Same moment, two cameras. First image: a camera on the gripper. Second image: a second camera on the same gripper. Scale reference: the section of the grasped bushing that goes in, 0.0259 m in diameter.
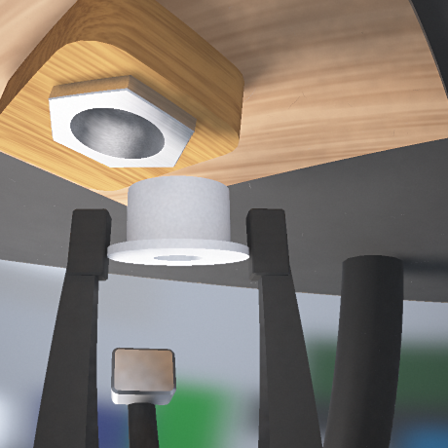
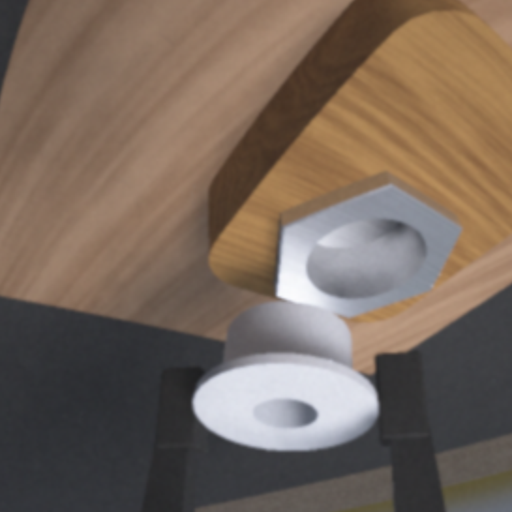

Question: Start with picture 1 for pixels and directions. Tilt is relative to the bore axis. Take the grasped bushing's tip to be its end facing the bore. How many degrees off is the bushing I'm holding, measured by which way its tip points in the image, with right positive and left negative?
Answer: -9°

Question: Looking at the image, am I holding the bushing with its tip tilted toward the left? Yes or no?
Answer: Yes

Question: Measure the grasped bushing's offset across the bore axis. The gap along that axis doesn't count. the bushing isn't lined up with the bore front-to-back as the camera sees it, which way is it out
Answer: forward, toward the camera

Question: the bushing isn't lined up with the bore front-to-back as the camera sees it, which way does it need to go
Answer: back, away from the camera

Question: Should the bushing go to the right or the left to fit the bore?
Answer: It should go to the left.

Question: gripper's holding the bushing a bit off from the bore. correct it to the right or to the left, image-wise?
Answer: to the left

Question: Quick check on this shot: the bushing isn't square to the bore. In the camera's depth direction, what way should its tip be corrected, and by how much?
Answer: Away from the camera, 5°

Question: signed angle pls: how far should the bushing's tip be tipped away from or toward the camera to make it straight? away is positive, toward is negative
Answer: +5°

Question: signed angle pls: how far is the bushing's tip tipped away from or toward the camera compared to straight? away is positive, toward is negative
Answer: -5°
